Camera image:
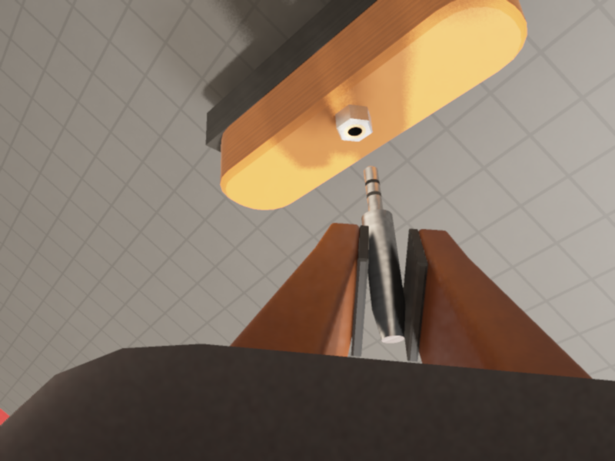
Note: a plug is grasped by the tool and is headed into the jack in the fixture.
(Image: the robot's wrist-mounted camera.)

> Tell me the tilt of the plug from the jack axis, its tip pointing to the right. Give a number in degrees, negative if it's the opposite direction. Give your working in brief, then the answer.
Tip at [370, 168]
30 mm back along its center line: [384, 279]
If it were straight, that would be at [384, 279]
The difference has a component of 0.0 px to the right
At about 4.54 px/mm, that's 0.0 / 4.54 = 0.0 mm
Its rear end leans asin(0.0 / 30) = 0° that way
Answer: 0
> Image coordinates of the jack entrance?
[354, 131]
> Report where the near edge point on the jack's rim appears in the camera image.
[354, 126]
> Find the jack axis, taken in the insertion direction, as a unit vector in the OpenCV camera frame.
[-0.05, -0.87, 0.49]
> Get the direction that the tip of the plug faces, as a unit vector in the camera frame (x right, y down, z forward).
[-0.05, -0.87, 0.49]
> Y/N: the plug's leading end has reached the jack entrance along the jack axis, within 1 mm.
No
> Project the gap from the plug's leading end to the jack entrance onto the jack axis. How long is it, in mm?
11.9 mm
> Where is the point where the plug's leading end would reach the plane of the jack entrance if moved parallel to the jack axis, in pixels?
[365, 131]
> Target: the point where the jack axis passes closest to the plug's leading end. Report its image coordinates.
[359, 169]
